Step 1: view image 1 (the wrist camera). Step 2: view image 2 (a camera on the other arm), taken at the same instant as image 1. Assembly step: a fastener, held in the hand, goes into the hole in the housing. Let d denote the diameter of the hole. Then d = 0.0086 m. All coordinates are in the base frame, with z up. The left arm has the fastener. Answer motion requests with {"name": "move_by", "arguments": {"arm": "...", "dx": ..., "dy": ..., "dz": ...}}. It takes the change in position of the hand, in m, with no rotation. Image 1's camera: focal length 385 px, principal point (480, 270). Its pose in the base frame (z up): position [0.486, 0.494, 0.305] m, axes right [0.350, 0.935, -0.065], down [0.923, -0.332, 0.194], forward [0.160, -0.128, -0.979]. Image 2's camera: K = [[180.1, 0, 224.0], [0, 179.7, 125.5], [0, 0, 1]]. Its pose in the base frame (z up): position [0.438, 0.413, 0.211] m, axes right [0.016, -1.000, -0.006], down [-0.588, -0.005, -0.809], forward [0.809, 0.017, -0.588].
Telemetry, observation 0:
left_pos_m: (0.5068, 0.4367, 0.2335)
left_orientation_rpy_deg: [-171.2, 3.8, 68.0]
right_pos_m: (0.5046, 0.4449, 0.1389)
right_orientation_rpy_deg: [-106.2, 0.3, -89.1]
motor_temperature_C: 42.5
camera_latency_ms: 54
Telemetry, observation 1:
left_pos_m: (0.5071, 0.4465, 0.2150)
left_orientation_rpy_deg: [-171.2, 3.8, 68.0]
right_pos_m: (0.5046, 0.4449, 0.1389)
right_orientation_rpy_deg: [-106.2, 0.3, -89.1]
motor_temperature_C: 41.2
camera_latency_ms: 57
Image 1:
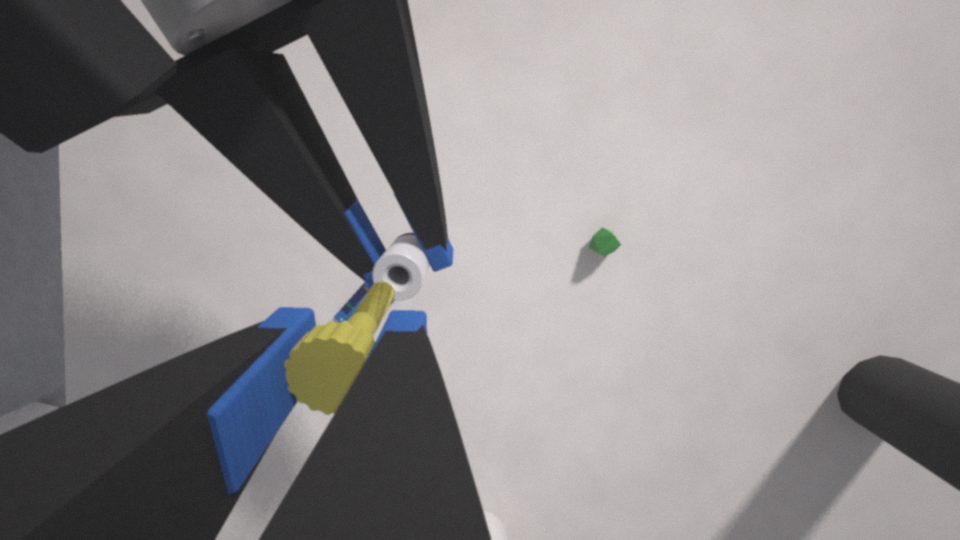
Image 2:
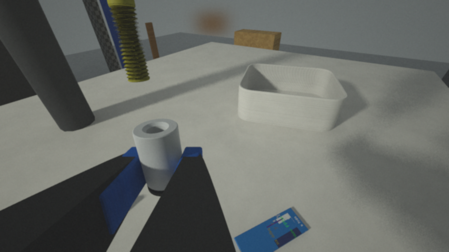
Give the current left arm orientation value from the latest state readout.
[-171.2, 3.8, 68.0]
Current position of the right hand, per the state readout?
(0.5046, 0.4449, 0.1389)
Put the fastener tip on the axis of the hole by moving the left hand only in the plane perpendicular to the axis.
{"name": "move_by", "arguments": {"arm": "left", "dx": 0.0029, "dy": -0.0011, "dz": -0.0004}}
